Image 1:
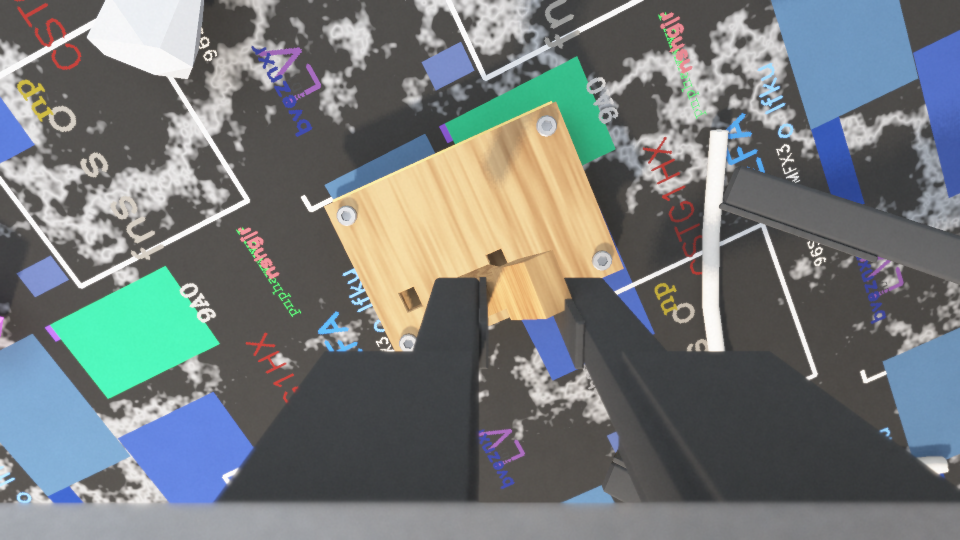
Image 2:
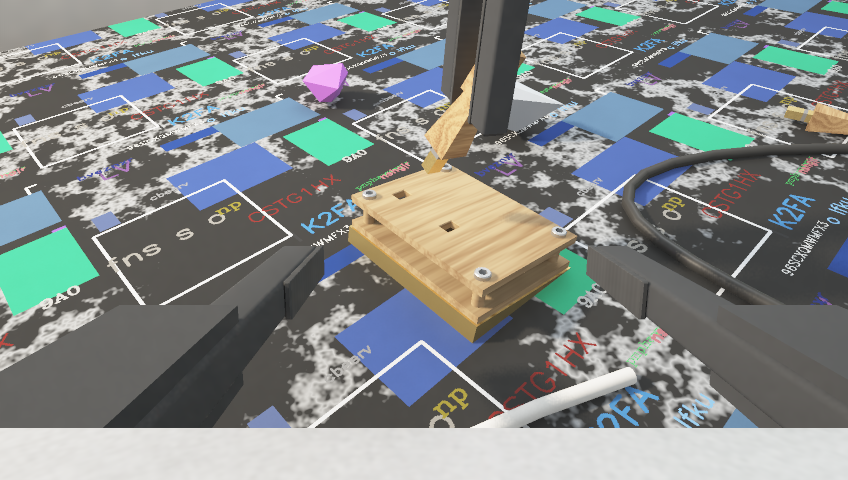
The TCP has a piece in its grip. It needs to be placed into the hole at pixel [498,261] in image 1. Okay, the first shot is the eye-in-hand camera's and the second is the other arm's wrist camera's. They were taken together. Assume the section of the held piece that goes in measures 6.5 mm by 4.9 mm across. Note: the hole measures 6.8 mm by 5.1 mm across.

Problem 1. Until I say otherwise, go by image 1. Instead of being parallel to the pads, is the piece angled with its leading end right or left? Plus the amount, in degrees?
Left, 20 deg
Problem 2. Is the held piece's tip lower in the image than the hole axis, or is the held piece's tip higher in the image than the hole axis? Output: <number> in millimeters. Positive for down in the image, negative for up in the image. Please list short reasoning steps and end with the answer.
Leading end at (461, 297), hole at (498, 261)
Gap along the axis ≈ 21.0 mm
Pushed straight in, it lands at (463, 281)
Its miss has a component of 20.0 px down in the image
Scale that way ≈ 3.06 px/mm
Offset = 20.0 / 3.06 = 6.5 mm
So: +6.5
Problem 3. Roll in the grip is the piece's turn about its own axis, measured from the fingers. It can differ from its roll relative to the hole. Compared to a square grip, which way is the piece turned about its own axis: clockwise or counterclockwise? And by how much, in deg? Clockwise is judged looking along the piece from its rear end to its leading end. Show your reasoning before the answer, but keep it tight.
Across its leading end, its midline runs from (457, 286) to (465, 307)
Square in the fingers, that would run from (461, 285) to (461, 308)
So it's rolled about 23° counterclockwise
So: Counterclockwise, 23 deg
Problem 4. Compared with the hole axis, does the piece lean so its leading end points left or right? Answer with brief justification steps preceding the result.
Leading end at (461, 297)
50 mm back along its center line: (534, 286)
If it were straight, that would be at (455, 353)
The difference has a component of 80.1 px right
At about 4.66 px/mm, that's 80.1 / 4.66 = 17.2 mm
Its rear end leans asin(17.2 / 50) = 20° that way, so its leading end points left
So: Left
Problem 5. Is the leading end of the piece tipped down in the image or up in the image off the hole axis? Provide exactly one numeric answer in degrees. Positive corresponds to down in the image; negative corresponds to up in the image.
+16
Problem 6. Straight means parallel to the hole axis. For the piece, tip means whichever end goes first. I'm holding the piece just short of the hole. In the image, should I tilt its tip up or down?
Up
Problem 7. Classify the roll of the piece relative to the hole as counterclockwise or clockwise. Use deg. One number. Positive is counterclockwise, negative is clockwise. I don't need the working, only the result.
-3
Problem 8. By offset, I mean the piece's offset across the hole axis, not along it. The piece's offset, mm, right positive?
-11.1 mm
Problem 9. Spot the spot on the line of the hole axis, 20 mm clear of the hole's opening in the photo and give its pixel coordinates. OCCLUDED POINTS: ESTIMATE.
(499, 274)
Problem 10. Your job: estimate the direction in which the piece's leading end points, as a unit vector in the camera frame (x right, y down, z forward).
[-0.34, 0.09, 0.94]
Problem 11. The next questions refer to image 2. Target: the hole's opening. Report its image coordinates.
(449, 226)
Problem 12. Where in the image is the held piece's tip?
(430, 168)
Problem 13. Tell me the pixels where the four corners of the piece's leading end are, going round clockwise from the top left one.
(421, 165), (433, 163), (439, 172), (427, 174)
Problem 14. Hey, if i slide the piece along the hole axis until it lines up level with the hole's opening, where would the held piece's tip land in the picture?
(426, 213)
